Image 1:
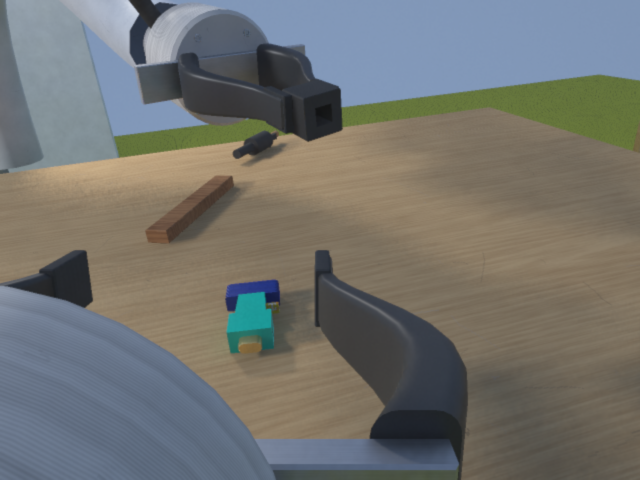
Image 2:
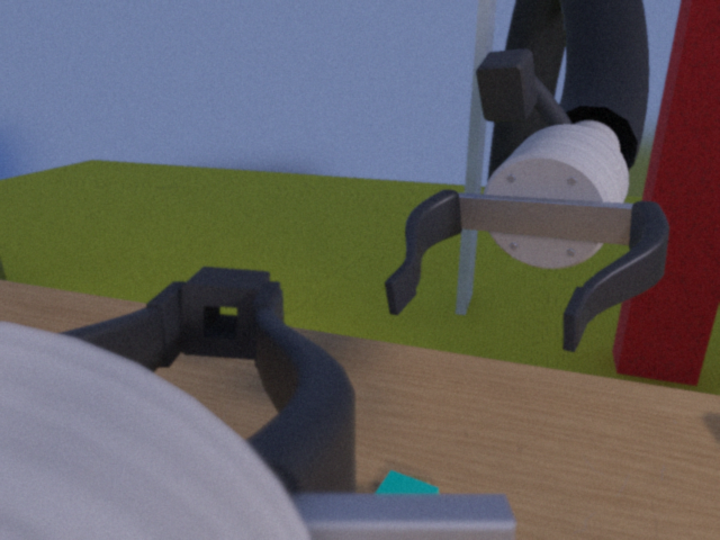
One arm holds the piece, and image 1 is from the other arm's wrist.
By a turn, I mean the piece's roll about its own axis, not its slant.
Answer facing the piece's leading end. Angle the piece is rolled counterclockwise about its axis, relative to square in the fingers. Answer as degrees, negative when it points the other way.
5
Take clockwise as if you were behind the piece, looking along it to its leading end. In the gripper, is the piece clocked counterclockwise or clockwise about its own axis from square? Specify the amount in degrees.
clockwise, 5 degrees
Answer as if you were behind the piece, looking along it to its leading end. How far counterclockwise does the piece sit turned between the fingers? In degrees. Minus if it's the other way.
-5
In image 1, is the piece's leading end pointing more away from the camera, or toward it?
toward
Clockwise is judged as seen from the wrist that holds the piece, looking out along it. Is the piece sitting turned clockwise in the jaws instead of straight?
yes
